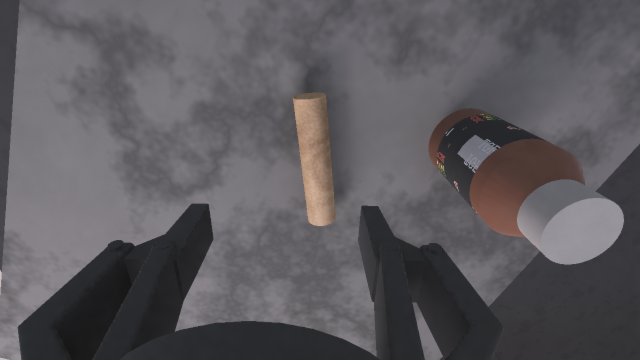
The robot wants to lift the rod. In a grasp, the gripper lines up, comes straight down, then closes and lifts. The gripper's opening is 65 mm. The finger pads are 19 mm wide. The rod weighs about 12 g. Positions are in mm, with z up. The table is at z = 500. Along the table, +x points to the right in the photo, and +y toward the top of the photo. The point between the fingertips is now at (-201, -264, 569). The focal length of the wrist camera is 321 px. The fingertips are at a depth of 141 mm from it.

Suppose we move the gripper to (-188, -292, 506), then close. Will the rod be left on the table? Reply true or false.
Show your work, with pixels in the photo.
Open fingertips: (265, 205) and (364, 206)
Their height above the table: 6 mm
Way in: clear.
The fingers overlap it by 12 mm from their tips.
Width at the pads: 18 mm
Once gripped, the pads press on it head-on.
Weight: about 12 g
Center of mass: (316, 162), 33 mm horizontally from the middle of where it's gripped
The pads can hold that.
Answer: false

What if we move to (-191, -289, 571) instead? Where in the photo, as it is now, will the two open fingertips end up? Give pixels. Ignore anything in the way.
(241, 269) and (380, 270)

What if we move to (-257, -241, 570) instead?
(60, 178) and (225, 180)
